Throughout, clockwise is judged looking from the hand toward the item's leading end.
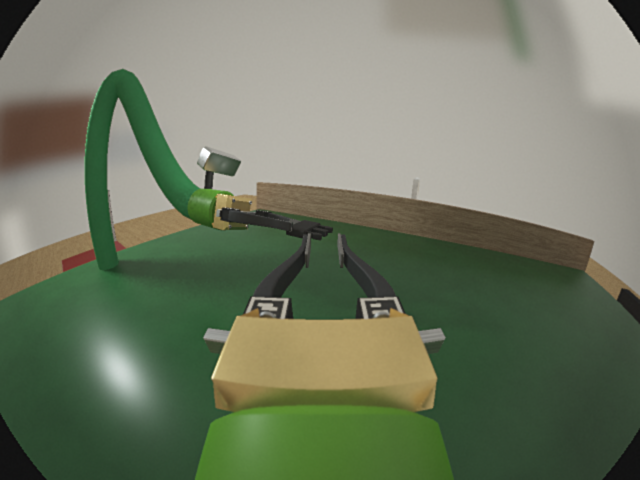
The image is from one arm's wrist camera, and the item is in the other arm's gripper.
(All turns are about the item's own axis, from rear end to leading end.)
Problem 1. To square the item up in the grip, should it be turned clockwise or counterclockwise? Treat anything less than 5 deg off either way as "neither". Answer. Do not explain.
Counterclockwise
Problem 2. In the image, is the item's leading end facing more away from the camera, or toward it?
Toward
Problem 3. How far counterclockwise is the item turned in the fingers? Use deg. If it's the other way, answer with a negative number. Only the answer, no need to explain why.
-13
